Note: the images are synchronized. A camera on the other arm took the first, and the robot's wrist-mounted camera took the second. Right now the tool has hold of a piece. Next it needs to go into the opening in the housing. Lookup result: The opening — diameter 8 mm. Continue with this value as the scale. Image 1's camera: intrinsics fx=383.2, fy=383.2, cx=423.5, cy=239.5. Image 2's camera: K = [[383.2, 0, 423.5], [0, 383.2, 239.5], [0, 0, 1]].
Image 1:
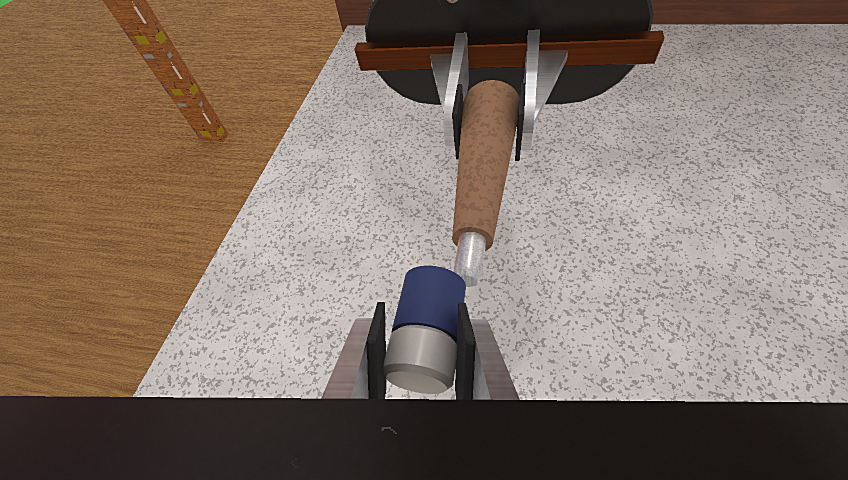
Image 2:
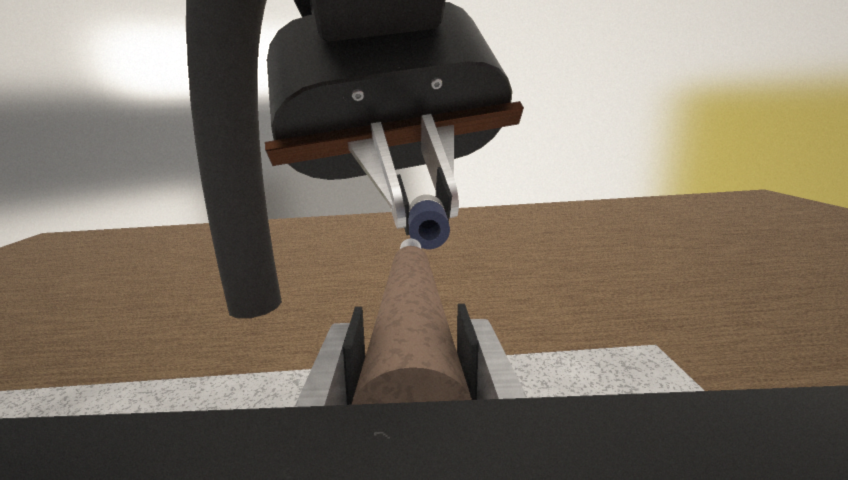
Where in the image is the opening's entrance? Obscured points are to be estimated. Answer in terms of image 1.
[435, 283]

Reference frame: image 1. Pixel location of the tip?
[466, 281]

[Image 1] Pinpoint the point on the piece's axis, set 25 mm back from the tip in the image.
[476, 208]

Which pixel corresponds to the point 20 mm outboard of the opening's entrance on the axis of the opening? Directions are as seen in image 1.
[447, 220]

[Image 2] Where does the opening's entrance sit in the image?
[429, 230]

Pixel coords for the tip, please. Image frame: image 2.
[410, 246]

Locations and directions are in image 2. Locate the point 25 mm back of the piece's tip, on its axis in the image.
[410, 278]

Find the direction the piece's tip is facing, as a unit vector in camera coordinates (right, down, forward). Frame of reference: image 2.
[-0.04, -0.36, 0.93]

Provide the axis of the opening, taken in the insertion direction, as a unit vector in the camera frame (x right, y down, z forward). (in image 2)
[-0.05, -0.37, 0.93]

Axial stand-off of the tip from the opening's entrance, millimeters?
4.1 mm

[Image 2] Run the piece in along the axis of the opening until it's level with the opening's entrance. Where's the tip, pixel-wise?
[410, 241]

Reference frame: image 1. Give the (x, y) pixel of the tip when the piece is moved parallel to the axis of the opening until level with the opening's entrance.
[464, 295]

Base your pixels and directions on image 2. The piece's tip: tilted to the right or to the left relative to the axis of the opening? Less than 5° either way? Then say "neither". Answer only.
neither

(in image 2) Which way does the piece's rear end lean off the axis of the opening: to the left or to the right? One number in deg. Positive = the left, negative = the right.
0

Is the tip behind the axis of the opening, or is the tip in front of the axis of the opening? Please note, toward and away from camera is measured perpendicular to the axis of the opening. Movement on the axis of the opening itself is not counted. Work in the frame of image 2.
Behind

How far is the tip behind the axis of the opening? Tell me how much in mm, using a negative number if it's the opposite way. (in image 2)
3.7

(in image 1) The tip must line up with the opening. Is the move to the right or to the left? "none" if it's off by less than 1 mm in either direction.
Left

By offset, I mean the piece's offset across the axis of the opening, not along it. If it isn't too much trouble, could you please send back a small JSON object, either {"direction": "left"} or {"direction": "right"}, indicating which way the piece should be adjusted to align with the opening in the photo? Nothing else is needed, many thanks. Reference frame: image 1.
{"direction": "left"}
